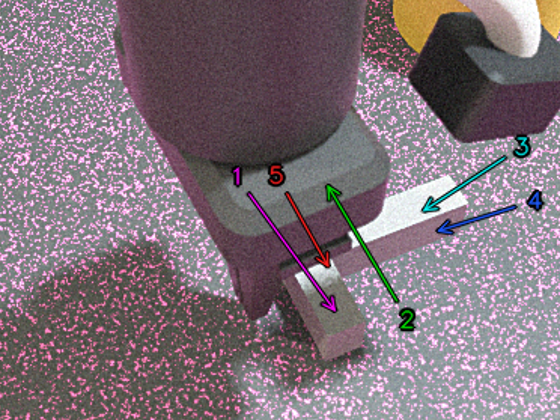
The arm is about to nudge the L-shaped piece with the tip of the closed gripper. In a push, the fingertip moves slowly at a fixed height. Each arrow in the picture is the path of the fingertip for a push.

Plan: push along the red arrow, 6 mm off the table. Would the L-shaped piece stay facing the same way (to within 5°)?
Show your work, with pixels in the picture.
The push goes from [286, 193] to [327, 265].
In the picture, it goes mostly down.
The center of mass is at [359, 255]. Projected to the push's height, it's at [358, 261].
The push's line passes left of the center of mass.
Pushing down, left of the center of mass, turns it counterclockwise.
Answer: No.
